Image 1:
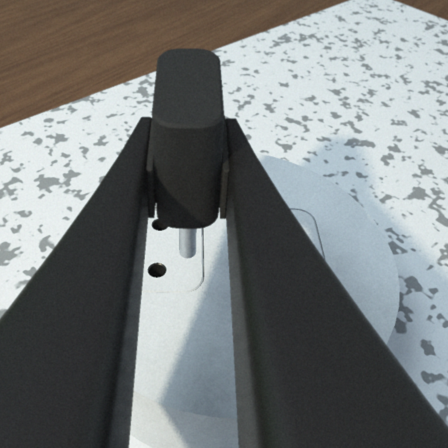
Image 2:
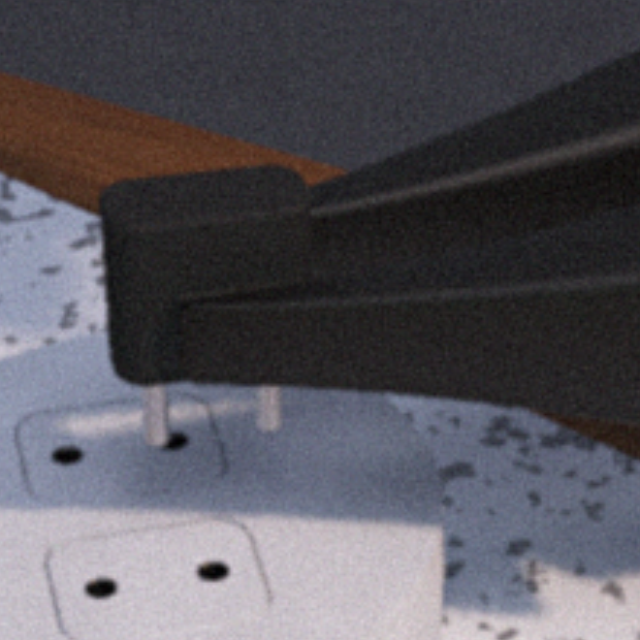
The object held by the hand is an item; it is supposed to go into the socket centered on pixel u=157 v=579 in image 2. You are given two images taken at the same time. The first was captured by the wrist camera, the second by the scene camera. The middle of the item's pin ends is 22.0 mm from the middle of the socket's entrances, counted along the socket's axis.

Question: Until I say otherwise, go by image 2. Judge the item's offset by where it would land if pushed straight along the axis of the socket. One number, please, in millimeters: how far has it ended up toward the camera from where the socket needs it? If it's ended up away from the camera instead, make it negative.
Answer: -10.8 mm
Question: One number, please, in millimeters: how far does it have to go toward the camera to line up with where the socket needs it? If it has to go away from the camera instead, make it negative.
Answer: +10.8 mm
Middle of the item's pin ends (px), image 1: (187, 226)
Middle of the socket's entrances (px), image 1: (158, 246)
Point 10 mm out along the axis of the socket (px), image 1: (157, 224)
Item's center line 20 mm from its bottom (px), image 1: (188, 171)
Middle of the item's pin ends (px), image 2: (213, 432)
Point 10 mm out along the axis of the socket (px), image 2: (154, 533)
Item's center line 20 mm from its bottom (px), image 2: (209, 332)
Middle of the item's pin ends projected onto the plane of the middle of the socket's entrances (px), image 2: (218, 536)
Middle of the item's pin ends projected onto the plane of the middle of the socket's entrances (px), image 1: (187, 277)
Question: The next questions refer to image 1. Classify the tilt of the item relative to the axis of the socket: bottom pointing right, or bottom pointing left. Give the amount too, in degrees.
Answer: 0.4 degrees right
